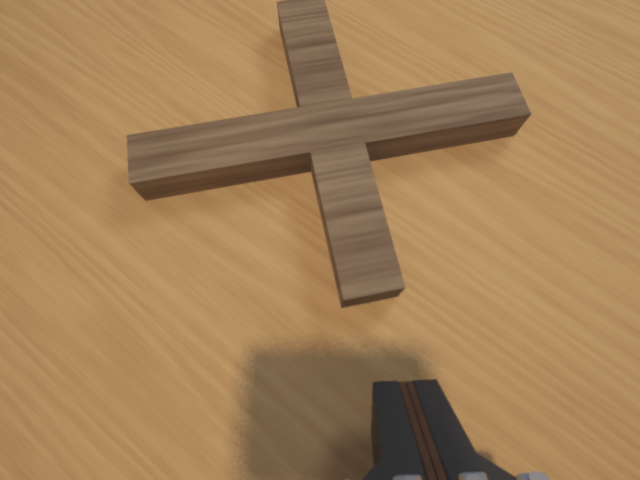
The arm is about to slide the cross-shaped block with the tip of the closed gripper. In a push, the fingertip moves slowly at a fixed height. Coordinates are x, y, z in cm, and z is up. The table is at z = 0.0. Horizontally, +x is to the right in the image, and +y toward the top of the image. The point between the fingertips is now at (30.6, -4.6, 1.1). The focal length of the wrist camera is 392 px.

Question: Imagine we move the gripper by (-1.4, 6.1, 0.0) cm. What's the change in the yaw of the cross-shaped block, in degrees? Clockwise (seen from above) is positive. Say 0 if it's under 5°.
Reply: 0

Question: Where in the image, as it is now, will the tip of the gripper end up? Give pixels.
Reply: (355, 237)

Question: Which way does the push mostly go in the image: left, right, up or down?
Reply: up
